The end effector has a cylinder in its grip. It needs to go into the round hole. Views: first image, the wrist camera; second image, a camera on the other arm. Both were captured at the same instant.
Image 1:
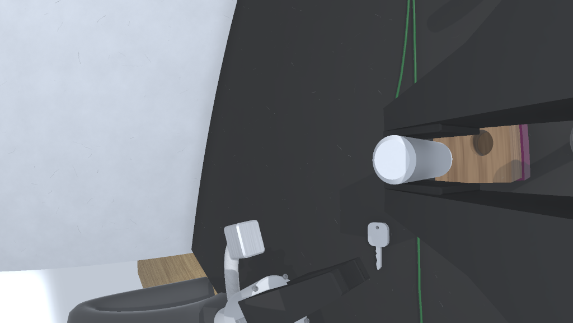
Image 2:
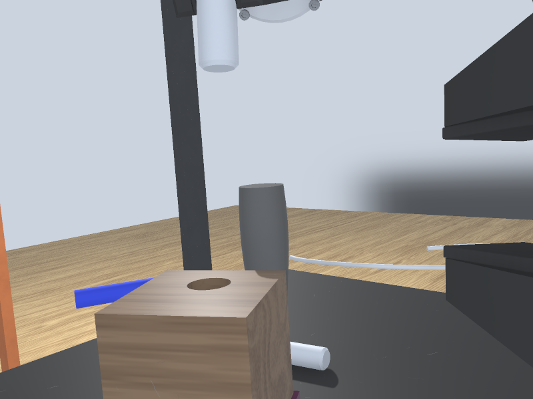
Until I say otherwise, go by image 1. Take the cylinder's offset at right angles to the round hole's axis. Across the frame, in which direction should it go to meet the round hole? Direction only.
left

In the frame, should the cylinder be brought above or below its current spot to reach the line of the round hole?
Above

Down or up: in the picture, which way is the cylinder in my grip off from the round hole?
down

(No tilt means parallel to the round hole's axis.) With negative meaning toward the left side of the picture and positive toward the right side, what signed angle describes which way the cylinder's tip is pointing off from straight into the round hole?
-7°

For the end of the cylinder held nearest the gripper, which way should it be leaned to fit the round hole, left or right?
left

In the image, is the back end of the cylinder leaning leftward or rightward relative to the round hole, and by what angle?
Rightward, 7°
